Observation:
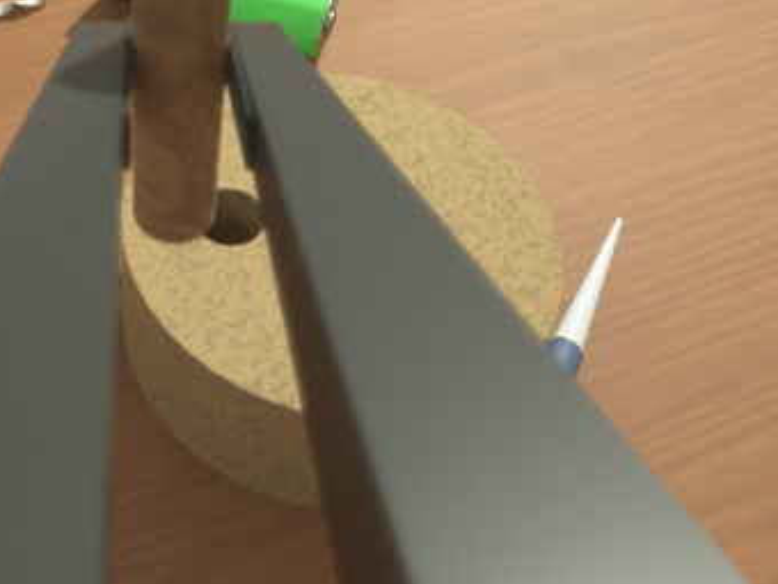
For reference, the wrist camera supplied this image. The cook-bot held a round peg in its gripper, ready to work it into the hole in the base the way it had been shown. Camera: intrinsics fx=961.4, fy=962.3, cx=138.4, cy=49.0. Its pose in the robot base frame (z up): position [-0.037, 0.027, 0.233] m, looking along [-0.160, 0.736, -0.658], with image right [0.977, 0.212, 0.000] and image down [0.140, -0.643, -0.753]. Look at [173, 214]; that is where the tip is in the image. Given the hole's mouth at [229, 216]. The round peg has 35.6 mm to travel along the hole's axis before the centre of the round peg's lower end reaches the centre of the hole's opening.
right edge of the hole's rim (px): [265, 219]
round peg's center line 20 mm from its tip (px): [177, 123]
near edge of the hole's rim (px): [227, 245]
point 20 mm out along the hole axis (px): [235, 149]
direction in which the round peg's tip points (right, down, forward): [0.00, 0.76, 0.65]
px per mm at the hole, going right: 4.9
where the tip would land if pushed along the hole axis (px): [169, 339]
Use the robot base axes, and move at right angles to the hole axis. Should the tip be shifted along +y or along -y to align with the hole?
+y
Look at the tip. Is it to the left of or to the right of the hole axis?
left
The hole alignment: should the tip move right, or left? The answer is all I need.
right
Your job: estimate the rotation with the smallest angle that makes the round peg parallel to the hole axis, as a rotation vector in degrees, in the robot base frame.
[1, 0, 0]
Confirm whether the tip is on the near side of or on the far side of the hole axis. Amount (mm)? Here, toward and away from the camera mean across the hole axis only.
29.7 mm to the near side
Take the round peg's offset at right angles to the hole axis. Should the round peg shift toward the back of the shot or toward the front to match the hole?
Toward the back
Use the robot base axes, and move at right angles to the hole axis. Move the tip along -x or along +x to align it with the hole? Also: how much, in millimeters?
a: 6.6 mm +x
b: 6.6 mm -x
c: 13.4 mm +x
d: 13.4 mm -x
a
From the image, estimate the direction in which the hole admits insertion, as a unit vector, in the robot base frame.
[0.00, 0.00, -1.00]
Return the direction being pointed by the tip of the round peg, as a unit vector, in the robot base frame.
[0.00, -0.02, -1.00]
